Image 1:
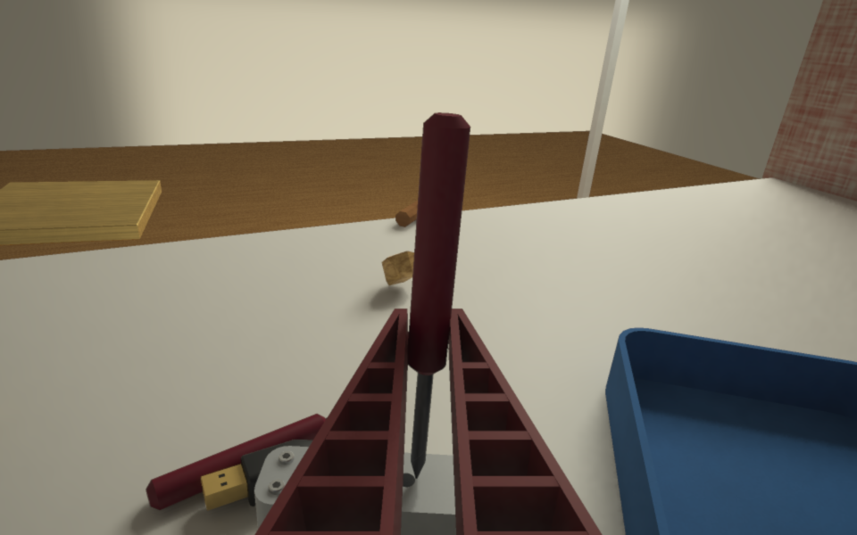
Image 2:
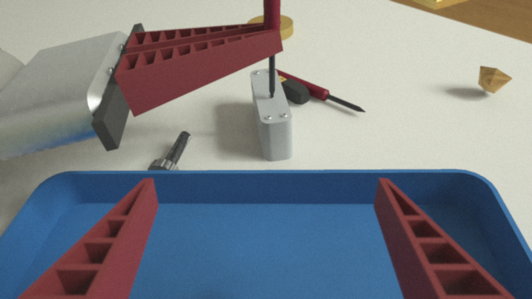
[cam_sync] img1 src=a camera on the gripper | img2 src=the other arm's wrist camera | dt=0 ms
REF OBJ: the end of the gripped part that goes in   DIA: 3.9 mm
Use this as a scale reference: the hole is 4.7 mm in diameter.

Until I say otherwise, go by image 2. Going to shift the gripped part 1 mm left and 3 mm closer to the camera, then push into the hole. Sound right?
Not yet. That move goes the wrong way. Swing the gripped part's top 3° left, pivoting on its tip. Shift the gripped part 1 mm left and 3 mm farther from the camera. Then push it straight in.
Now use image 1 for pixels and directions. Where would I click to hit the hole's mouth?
[406, 479]
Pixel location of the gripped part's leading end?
[416, 478]
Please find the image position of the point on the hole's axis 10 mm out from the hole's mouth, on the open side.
[408, 450]
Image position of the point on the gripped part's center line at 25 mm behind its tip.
[423, 398]
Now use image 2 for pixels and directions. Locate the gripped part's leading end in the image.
[272, 98]
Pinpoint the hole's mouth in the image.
[270, 96]
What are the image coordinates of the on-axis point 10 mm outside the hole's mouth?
[269, 82]
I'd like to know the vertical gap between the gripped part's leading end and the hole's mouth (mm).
0
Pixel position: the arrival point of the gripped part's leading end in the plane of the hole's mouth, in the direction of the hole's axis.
[272, 98]
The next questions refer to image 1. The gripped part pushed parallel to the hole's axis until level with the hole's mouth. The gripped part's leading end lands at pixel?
[416, 478]
